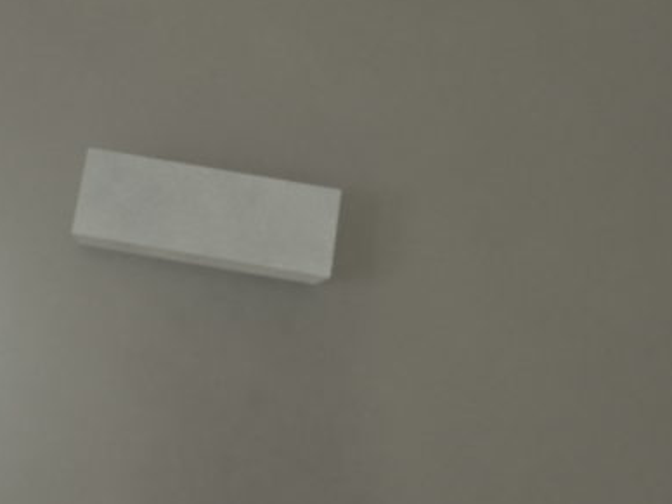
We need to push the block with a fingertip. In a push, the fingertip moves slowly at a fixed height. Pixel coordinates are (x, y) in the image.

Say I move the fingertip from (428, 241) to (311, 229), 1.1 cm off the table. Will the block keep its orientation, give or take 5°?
Yes

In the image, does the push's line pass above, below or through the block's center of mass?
Through it

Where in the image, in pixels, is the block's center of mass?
(205, 218)
